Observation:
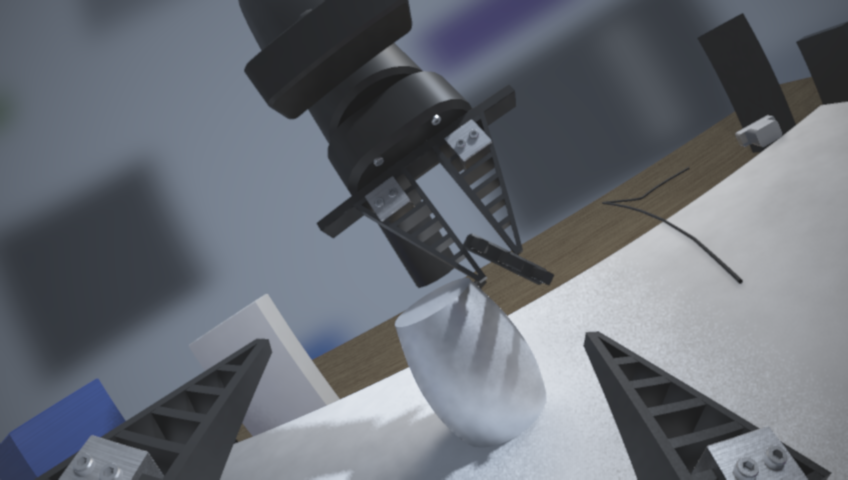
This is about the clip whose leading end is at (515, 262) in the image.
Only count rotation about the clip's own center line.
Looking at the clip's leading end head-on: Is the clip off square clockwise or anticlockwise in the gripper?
Anticlockwise
